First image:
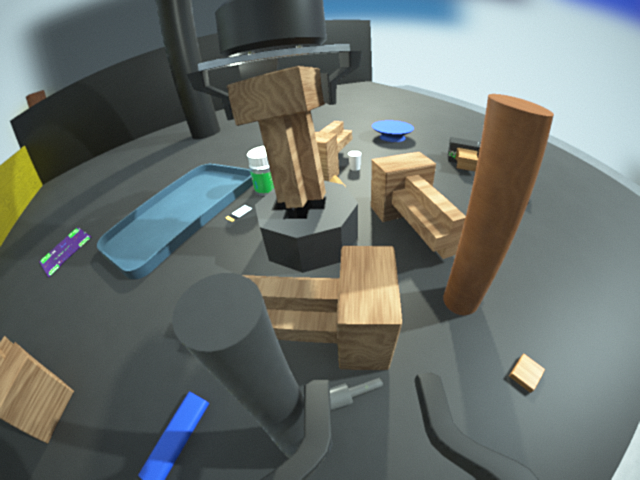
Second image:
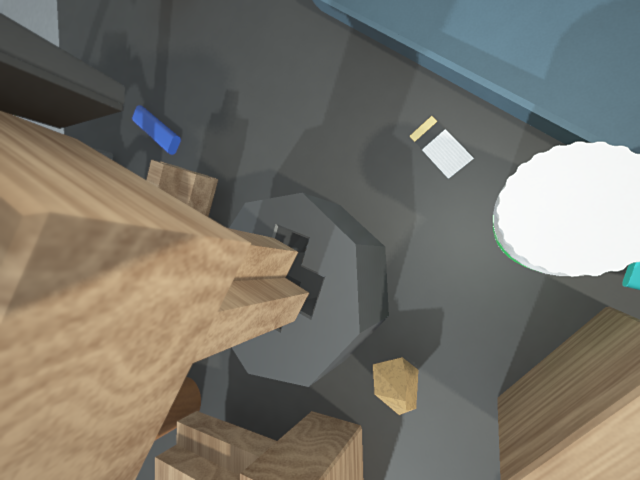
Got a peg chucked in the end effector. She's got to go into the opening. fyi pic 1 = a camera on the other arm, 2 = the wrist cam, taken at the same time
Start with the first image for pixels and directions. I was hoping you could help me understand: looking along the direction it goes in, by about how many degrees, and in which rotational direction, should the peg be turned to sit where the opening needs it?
7° counterclockwise
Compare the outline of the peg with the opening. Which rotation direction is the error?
Clockwise
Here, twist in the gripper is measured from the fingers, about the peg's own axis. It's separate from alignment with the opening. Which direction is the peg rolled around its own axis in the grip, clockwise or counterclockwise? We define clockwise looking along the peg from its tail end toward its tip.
clockwise
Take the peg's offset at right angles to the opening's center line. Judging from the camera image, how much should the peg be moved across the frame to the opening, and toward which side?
2.8 mm toward the left
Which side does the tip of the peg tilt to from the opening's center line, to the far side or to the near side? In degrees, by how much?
near side, 11°
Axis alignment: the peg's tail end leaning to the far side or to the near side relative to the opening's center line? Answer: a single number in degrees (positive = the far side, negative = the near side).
11
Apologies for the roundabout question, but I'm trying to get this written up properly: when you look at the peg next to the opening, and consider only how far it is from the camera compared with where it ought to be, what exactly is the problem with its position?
It's too close to the camera
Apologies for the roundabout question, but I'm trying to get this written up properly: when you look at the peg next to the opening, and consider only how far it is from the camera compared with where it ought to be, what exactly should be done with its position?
Move it farther from the camera
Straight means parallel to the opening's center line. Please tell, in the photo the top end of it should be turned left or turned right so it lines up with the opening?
right
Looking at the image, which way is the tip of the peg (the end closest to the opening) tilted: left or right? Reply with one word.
right
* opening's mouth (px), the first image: (299, 203)
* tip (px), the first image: (301, 197)
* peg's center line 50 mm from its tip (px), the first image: (289, 141)
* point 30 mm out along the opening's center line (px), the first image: (295, 173)
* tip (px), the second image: (266, 283)
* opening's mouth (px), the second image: (278, 277)
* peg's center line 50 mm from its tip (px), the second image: (182, 291)
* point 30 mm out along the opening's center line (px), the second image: (229, 282)
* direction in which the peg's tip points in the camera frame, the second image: [0.33, 0.10, 0.94]
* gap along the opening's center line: 6.4 mm
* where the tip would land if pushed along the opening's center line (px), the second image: (274, 282)
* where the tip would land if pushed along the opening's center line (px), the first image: (302, 203)
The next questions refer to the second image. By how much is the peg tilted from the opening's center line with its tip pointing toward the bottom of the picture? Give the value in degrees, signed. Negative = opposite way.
1
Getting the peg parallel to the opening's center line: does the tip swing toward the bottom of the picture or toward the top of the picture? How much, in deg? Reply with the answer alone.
up, 1°
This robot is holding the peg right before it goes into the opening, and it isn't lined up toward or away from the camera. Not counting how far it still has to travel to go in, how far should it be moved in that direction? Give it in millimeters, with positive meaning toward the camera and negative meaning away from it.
+2.2 mm
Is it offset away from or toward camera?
Away
